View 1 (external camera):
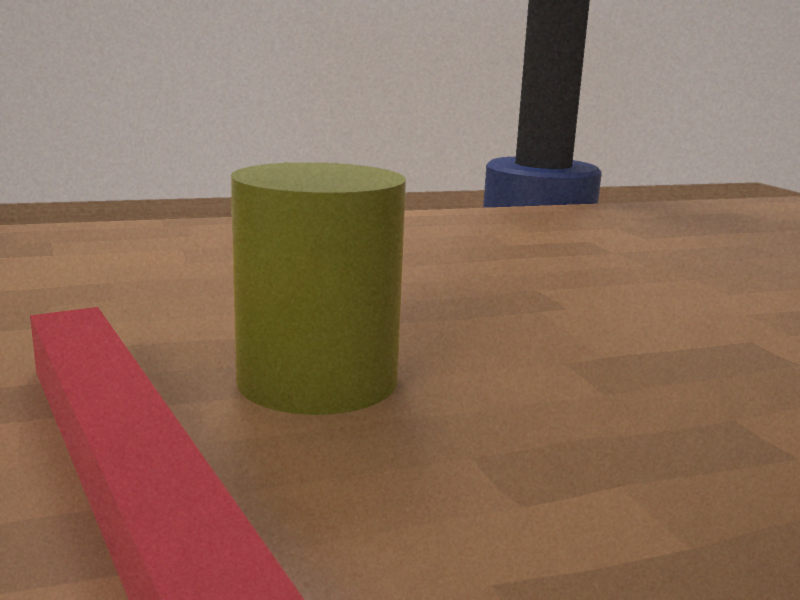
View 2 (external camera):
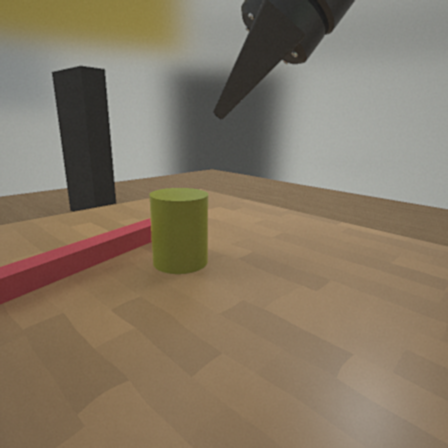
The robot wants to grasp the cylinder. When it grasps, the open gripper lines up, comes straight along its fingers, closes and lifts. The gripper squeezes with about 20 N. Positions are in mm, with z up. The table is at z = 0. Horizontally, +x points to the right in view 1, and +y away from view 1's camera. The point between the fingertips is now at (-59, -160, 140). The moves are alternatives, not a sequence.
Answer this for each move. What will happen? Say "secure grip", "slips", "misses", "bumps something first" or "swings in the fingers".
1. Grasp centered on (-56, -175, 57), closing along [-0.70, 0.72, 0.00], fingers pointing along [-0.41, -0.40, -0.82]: slips
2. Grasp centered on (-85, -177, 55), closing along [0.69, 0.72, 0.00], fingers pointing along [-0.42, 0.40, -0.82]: secure grip
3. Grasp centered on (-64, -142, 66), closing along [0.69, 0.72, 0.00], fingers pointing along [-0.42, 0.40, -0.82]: bumps something first
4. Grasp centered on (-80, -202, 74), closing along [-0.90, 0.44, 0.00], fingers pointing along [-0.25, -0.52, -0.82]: misses
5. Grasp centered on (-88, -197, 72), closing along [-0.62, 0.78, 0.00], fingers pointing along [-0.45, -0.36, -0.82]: slips
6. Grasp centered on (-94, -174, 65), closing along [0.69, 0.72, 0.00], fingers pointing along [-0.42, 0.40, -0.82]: slips
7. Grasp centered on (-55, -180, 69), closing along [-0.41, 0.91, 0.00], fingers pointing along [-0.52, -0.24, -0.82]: slips
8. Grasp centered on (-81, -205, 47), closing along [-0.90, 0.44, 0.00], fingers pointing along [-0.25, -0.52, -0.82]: secure grip
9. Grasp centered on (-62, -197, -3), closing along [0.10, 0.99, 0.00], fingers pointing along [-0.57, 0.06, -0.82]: bumps something first
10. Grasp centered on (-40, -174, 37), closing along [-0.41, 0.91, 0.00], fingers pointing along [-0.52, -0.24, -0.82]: misses
